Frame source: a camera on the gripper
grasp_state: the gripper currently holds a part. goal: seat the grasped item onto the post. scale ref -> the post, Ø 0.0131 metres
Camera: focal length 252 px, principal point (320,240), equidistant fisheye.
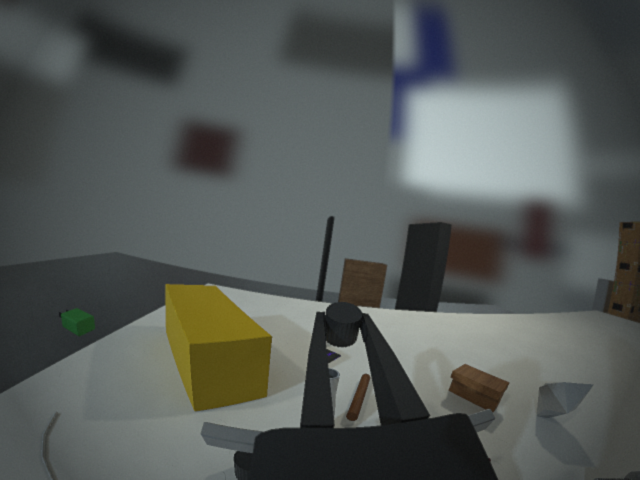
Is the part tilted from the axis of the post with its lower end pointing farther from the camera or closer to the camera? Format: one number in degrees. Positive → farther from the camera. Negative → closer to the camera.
18

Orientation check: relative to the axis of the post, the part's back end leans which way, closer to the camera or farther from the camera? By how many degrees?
closer, 18 degrees

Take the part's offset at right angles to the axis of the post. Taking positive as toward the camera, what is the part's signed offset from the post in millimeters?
-2 mm

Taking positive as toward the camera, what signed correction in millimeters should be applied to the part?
+2 mm
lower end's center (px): (340,335)
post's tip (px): (329,373)
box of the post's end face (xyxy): [318, 367, 340, 378]
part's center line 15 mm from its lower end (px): (343,315)
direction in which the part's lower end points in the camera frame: [-0.09, 0.94, 0.34]
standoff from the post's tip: 25 mm
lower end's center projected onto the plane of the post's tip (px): (333,371)
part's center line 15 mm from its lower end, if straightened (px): (344,311)
